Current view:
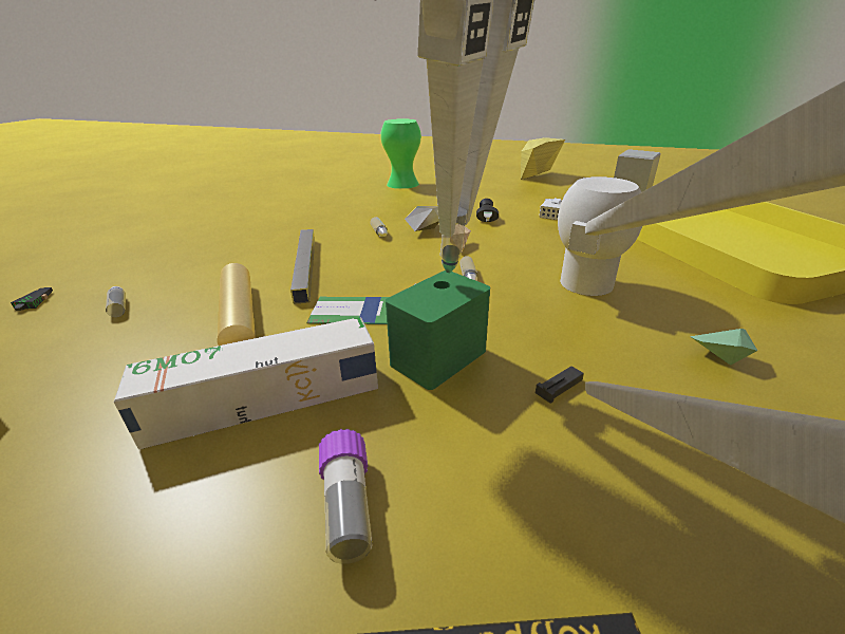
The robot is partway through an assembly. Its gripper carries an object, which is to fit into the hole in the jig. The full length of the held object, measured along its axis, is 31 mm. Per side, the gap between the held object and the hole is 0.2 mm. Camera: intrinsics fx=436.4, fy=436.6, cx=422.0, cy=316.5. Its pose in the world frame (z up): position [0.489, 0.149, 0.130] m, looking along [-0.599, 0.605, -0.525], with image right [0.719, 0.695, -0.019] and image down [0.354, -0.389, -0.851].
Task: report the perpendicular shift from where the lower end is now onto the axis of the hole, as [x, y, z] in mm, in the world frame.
[-0.7, -3.9, 0.0]
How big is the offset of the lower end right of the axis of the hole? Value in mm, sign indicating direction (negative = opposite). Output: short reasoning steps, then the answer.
Lower end at (448, 271), hole at (441, 284)
Gap along the axis ≈ 5.9 mm
Pushed straight in, it lands at (448, 282)
Its miss has a component of 6.5 px right
Scale that way ≈ 2.14 px/mm
Offset = 6.5 / 2.14 = 3.0 mm
So: +3.0
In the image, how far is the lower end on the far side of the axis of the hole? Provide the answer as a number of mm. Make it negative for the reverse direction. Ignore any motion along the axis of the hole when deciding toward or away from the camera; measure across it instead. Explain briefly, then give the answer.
Lower end at (448, 271), hole at (441, 284)
Gap along the axis ≈ 5.9 mm
Pushed straight in, it lands at (448, 282)
Its miss has a component of 2.4 px away from the camera
Scale that way ≈ 0.98 px/mm
Offset = 2.4 / 0.98 = 2.4 mm
So: +2.4
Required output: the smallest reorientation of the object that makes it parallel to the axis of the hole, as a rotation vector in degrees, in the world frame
[-4, -10, 0]
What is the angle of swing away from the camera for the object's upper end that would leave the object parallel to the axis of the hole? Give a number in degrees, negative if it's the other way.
+9
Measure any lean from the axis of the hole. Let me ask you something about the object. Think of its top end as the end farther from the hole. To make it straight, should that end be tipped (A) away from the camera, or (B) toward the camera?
A
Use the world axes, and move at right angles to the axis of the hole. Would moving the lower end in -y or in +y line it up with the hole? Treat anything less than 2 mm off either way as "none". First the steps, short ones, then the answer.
Move right ≈ -3.0 mm, along [0.75, 0.66, 0.00]
Move away from the camera ≈ -2.5 mm, along [-0.66, 0.75, 0.00]
y: -3.0 × 0.66 + -2.5 × 0.75 = -3.9 mm
So: -y
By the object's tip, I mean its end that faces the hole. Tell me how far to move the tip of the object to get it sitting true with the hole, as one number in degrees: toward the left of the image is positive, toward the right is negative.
-5°
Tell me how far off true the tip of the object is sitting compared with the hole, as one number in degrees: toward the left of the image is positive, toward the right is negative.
5°
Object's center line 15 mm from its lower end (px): (452, 243)
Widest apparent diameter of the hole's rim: 17 px
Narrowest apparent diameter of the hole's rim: 8 px
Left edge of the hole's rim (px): (433, 284)
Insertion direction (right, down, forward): [0.02, 0.85, 0.53]
